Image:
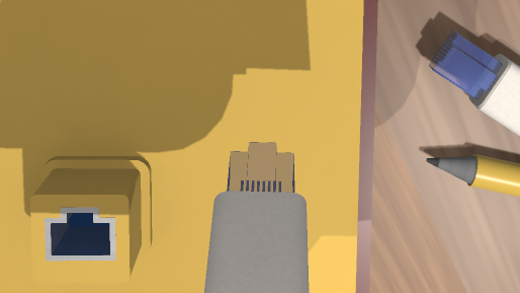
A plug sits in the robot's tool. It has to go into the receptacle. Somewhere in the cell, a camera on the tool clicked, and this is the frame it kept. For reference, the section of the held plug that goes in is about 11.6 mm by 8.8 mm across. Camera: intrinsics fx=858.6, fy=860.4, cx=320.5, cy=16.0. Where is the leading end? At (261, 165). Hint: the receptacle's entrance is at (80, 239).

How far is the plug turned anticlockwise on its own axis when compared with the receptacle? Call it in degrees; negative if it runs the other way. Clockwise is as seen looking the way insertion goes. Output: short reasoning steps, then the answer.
Across its leading end, its midline runs from (230, 164) to (293, 166)
Matched to the receptacle, that would run from (230, 165) to (293, 165)
So it's rolled about 2° clockwise
=> -2
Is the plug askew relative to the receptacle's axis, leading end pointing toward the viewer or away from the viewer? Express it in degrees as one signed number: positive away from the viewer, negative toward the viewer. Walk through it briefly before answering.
Leading end at (261, 165)
20 mm back along its center line: (258, 244)
If it were straight, that would be at (260, 205)
The difference has a component of 40.6 px away from the viewer
At about 5.93 px/mm, that's 40.6 / 5.93 = 6.8 mm
Its tail end leans asin(6.8 / 20) = 20° that way, so its leading end points toward the viewer
=> -20
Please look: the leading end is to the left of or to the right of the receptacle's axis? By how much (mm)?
28.7 mm right
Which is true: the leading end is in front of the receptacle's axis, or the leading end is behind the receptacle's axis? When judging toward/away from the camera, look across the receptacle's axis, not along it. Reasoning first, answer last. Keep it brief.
Leading end at (261, 165), receptacle at (80, 239)
Gap along the axis ≈ 17.5 mm
Pushed straight in, it lands at (263, 137)
Its miss has a component of 151.0 px toward the viewer
Scale that way ≈ 4.7 px/mm
Offset = 151.0 / 4.7 = 32.1 mm
=> In front
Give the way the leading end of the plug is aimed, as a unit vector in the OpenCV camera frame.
[-0.03, -0.50, 0.87]
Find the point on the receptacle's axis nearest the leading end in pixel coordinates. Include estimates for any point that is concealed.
(59, 278)
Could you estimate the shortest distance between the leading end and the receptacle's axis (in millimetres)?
43.0
